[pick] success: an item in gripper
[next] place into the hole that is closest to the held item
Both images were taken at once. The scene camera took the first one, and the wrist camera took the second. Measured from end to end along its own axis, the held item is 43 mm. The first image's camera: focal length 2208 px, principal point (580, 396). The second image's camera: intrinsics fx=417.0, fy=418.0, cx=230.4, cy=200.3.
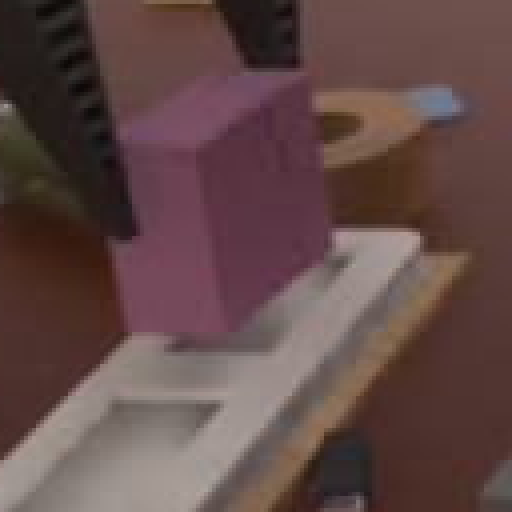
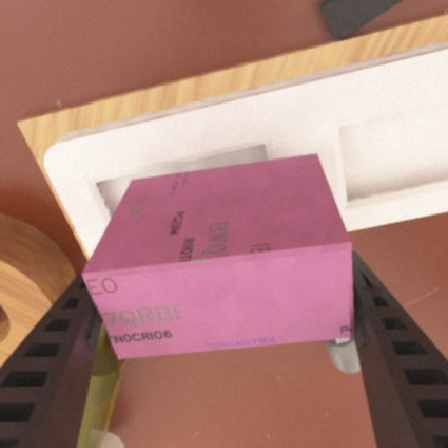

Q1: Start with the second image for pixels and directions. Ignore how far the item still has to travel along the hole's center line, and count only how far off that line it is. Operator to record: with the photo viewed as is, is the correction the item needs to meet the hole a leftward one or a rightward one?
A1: Leftward
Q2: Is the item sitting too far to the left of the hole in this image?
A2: No
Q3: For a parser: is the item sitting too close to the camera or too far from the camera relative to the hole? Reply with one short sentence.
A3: It is too close to the camera.
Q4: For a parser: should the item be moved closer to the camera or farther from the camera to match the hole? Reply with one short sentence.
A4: It should be moved farther from the camera.
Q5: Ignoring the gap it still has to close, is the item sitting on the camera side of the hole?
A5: Yes
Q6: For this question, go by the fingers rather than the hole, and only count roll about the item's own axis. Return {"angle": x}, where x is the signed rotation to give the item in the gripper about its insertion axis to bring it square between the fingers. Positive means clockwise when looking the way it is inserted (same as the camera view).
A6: {"angle": 10}
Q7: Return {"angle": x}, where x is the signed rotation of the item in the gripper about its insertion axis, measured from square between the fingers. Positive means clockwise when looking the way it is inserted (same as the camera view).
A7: {"angle": -10}
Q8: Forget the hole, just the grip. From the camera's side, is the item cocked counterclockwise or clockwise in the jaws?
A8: counterclockwise
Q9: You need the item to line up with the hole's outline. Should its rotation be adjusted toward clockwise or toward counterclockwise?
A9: It should be adjusted toward counterclockwise.
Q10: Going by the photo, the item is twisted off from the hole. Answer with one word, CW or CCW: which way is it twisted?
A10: CW
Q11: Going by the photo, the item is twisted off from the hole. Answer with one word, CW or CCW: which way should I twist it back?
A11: CCW
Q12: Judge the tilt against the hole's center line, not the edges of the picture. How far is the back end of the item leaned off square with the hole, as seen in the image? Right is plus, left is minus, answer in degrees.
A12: -2°
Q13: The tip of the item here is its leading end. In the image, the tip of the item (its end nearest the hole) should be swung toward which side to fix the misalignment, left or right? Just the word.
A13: left
